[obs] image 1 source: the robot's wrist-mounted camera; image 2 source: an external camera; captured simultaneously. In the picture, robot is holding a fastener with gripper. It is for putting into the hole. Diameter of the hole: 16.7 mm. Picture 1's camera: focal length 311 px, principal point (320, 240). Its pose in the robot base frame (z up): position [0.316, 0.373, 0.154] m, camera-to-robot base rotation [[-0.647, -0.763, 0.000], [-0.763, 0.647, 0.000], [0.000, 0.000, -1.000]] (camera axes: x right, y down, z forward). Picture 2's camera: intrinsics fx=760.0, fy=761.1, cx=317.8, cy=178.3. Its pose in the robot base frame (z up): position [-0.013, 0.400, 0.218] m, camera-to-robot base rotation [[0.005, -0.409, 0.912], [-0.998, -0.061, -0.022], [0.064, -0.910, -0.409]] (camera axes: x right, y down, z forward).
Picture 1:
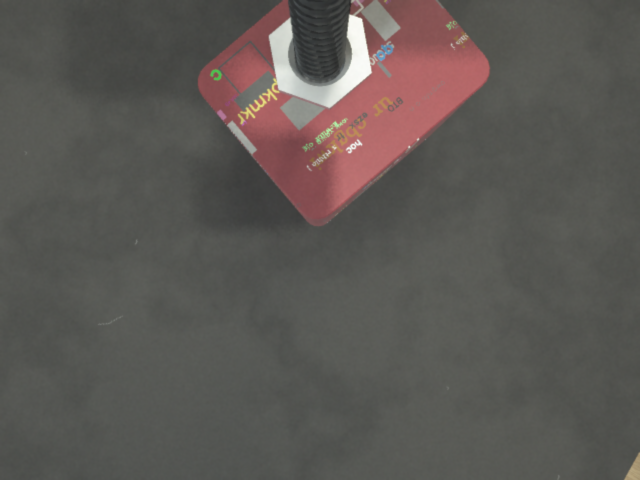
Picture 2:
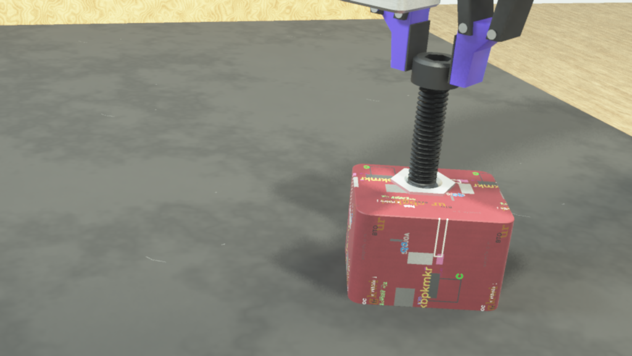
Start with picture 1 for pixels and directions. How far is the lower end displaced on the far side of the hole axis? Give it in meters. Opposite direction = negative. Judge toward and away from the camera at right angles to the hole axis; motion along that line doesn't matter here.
-0.001

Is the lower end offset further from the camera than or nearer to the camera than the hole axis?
Nearer

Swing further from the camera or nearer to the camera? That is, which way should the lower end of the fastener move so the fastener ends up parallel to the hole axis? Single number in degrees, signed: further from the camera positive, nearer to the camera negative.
0
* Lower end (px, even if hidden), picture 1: (319, 57)
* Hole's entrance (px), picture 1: (320, 54)
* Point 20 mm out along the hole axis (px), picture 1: (320, 7)
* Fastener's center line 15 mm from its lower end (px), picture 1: (319, 25)
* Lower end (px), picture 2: (421, 180)
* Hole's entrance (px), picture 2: (423, 180)
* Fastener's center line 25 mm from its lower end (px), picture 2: (427, 137)
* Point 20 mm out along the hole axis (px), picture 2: (427, 146)
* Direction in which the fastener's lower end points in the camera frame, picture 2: [-0.07, 0.91, 0.41]
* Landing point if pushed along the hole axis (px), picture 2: (421, 181)
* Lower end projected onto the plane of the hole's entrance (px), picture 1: (319, 57)
